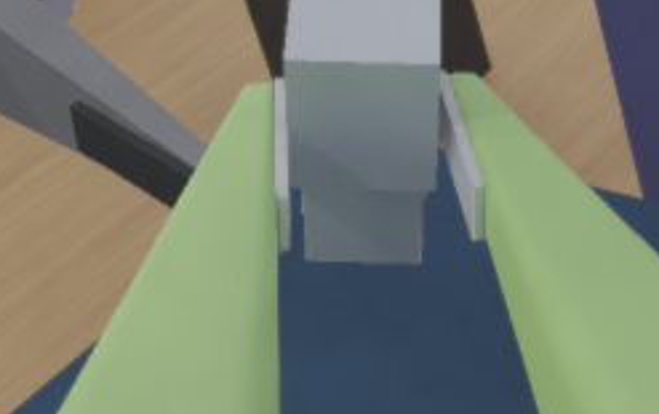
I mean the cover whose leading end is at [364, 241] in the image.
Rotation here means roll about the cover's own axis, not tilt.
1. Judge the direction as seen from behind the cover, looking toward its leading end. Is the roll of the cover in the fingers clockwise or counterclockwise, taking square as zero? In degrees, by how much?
6.2° clockwise
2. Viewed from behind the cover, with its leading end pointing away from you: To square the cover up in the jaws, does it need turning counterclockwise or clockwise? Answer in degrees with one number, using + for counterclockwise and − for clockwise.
6.2
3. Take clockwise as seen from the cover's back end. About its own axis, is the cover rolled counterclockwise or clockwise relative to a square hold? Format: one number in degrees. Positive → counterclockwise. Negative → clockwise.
-6.2
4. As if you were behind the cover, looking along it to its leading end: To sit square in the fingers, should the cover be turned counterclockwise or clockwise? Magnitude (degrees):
6.2° counterclockwise
